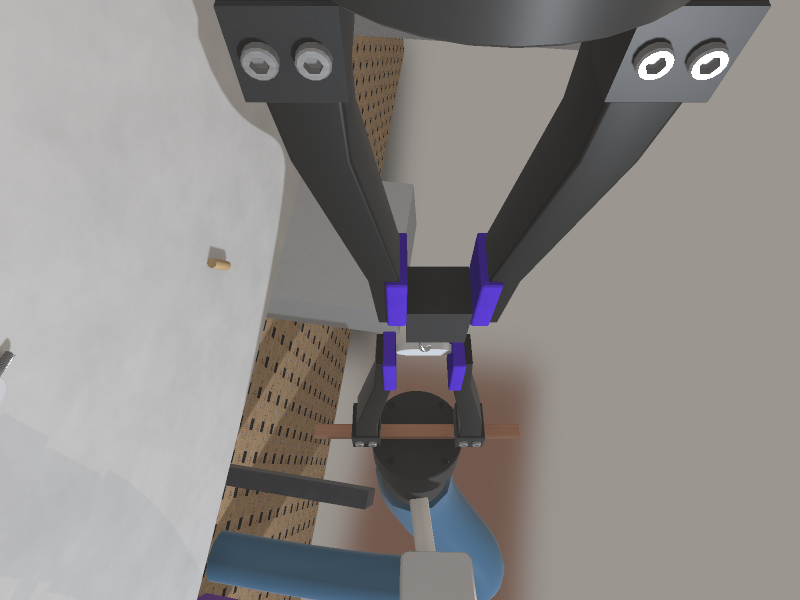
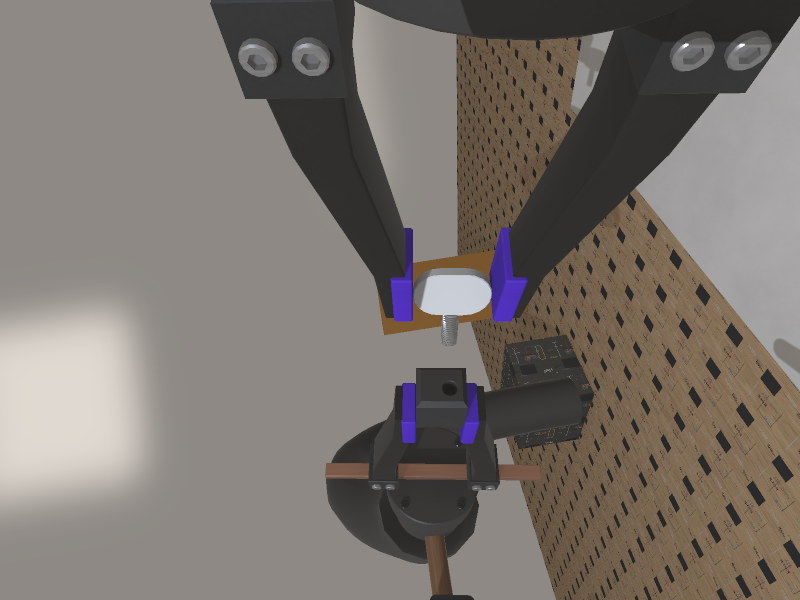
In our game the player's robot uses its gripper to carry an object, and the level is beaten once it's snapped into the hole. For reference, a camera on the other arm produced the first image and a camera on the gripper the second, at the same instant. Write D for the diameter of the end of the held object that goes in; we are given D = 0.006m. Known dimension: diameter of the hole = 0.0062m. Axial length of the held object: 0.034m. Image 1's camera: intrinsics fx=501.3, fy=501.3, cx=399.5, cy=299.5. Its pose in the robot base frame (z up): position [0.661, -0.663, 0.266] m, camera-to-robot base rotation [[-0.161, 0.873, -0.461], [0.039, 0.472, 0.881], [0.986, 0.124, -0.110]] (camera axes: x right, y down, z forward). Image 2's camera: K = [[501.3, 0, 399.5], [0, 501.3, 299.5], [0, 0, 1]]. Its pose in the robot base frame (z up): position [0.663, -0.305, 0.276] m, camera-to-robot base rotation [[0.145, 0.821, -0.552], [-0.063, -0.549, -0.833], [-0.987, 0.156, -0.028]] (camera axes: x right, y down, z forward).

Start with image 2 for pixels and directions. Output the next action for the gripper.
Tilt the object's back end 13° toward the camera, pivoting on its tip. Move the object 3 mm right and 6 mm toward the camera. Then guide it straight in.
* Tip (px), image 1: (426, 339)
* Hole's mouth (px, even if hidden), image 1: (425, 325)
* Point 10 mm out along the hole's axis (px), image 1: (424, 336)
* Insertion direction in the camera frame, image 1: [0.00, -0.47, -0.88]
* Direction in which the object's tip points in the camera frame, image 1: [0.00, -0.26, -0.97]
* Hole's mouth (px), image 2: (450, 388)
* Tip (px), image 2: (448, 341)
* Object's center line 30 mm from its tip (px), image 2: (453, 280)
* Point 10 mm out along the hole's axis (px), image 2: (451, 377)
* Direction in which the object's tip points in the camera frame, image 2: [0.02, 0.73, 0.69]
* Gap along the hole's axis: 28 mm
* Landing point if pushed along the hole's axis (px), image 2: (444, 374)
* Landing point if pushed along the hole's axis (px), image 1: (429, 310)
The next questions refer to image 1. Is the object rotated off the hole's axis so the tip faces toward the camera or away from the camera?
Toward
